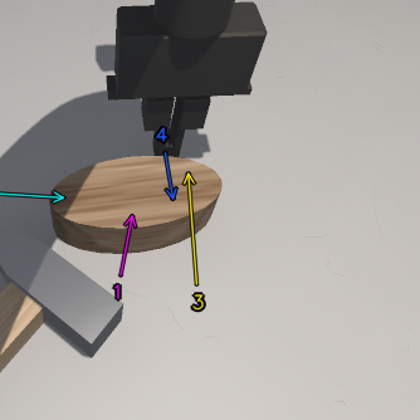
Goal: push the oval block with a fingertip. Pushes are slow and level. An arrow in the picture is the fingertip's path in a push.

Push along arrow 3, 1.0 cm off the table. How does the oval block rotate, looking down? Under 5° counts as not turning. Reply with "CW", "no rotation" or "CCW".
CCW
